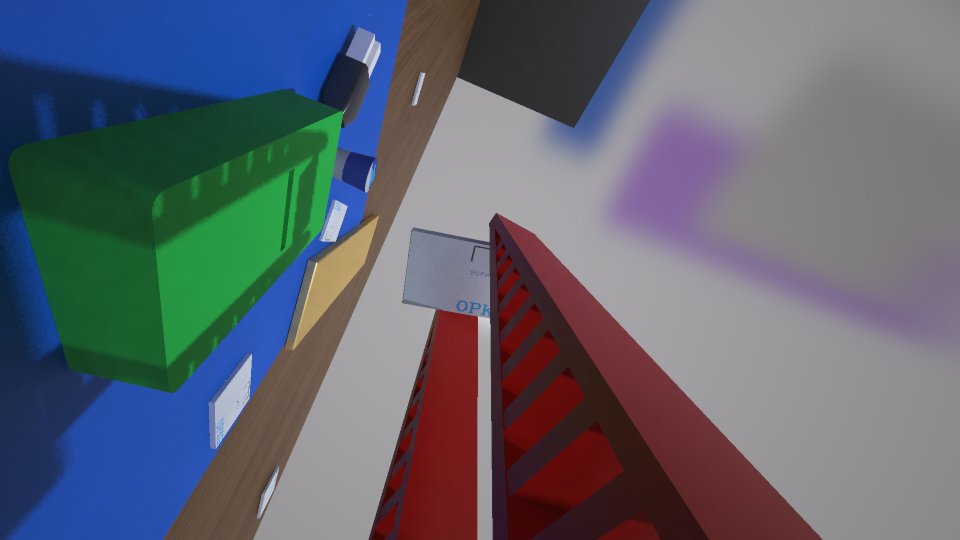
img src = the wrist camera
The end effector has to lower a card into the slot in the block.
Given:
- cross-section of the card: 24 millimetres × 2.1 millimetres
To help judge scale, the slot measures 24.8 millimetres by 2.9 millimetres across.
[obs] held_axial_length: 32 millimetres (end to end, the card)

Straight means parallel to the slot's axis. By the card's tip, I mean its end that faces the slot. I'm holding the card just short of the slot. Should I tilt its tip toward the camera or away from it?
Toward the camera.

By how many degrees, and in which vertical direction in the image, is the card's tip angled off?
8° down

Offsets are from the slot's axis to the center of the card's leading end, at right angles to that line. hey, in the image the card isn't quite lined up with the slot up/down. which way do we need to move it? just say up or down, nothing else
up

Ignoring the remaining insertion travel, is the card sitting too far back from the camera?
No.
